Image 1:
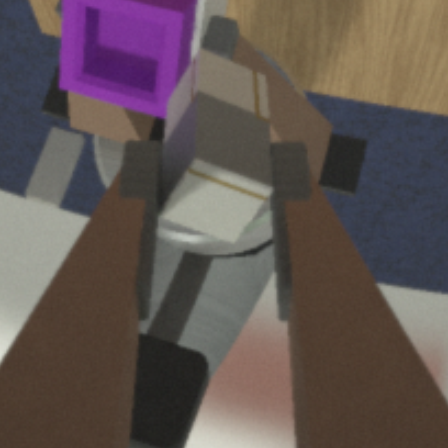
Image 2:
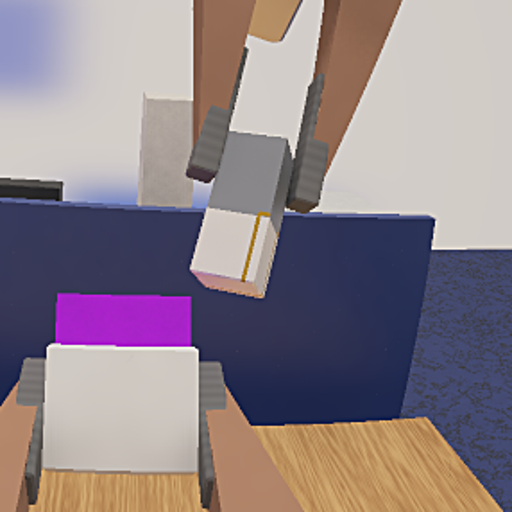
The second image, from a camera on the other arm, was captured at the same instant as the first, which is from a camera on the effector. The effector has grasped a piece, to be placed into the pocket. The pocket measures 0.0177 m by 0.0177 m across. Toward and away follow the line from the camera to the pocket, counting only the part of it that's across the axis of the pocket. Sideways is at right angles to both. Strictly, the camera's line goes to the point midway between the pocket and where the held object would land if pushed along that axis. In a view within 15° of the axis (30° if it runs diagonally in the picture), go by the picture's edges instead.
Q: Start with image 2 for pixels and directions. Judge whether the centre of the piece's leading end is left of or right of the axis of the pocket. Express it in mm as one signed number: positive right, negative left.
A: +24
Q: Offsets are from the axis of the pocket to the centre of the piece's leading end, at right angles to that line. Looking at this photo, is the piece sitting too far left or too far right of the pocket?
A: It's sitting too far right.
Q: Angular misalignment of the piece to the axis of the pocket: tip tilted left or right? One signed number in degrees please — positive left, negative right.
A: +15.7
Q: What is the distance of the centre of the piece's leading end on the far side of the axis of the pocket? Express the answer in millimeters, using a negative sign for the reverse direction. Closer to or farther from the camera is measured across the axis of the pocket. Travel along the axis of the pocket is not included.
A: +3
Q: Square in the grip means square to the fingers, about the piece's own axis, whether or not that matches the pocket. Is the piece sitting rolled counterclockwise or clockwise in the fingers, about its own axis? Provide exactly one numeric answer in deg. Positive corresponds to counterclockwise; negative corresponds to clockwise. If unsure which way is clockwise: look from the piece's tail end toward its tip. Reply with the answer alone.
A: -26.4
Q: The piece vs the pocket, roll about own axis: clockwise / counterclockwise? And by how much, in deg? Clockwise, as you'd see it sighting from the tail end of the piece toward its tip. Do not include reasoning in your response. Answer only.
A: 20.4 degrees clockwise
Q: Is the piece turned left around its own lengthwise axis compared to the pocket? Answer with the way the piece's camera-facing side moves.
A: yes
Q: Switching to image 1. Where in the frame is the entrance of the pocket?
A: (117, 53)
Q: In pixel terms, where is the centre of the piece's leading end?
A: (216, 87)
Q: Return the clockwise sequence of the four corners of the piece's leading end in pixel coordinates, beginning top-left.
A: (200, 49), (262, 75), (230, 123), (171, 99)
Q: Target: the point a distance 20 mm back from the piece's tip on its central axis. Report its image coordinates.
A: (215, 147)
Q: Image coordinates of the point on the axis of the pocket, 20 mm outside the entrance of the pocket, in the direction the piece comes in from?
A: (80, 98)
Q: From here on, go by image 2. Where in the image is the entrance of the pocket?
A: (123, 305)
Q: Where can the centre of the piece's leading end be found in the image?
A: (227, 285)
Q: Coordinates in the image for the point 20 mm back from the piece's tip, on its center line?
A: (247, 206)
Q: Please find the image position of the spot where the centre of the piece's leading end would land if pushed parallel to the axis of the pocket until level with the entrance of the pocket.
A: (227, 307)
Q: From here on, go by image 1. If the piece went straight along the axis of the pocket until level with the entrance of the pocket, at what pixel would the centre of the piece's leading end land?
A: (222, 76)
